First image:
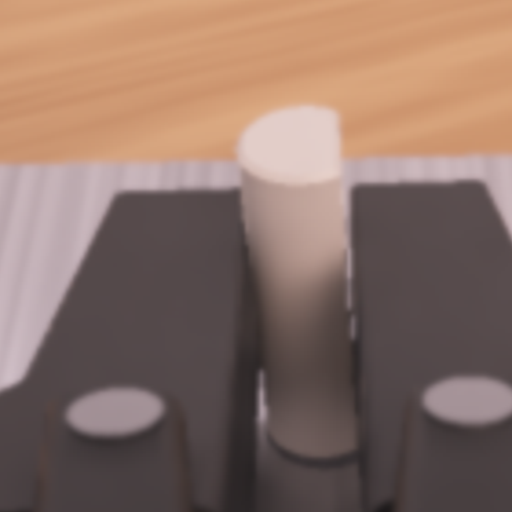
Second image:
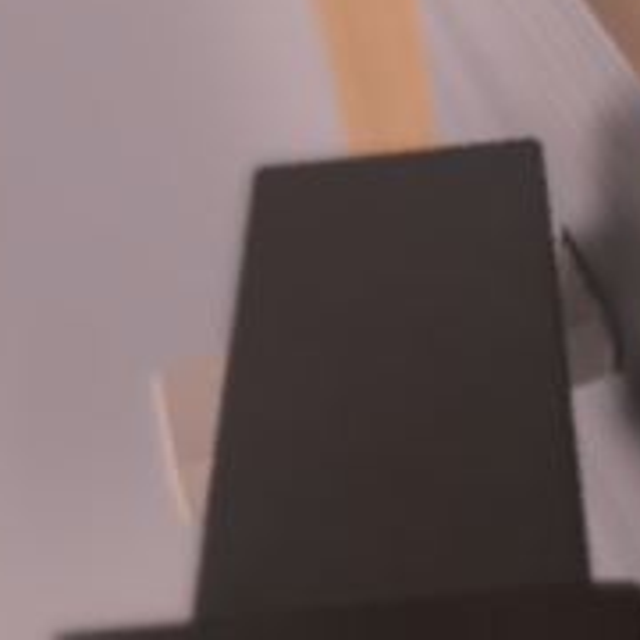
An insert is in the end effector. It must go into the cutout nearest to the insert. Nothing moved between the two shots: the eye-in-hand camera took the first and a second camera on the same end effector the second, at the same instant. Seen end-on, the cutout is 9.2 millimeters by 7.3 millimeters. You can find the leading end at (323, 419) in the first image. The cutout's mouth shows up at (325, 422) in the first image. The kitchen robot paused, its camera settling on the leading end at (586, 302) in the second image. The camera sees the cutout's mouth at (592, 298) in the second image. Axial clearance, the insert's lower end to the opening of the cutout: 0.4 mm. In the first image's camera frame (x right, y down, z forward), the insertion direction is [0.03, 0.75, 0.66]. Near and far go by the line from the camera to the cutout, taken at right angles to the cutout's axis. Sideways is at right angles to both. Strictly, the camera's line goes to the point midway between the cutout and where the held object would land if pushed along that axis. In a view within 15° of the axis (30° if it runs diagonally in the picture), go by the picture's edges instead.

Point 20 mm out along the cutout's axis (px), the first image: (318, 216)
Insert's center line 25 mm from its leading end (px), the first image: (301, 143)
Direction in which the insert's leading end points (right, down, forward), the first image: [0.06, 0.78, 0.62]
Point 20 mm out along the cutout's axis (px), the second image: (266, 419)
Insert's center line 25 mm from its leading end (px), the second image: (172, 448)
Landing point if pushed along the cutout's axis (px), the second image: (592, 300)
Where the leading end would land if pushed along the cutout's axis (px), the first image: (323, 422)
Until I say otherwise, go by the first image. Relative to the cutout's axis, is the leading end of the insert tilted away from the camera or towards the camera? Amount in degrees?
Towards, 3°
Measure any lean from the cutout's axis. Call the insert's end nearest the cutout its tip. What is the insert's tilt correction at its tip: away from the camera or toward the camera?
The tip needs 3° away from the camera.
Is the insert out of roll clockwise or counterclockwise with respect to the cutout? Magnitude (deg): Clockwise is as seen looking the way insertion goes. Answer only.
Counterclockwise, 1°
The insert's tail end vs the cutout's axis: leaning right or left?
Left
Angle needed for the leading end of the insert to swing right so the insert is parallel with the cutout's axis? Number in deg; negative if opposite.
-2
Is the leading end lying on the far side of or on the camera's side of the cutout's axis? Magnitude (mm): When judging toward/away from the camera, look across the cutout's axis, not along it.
0.0 mm
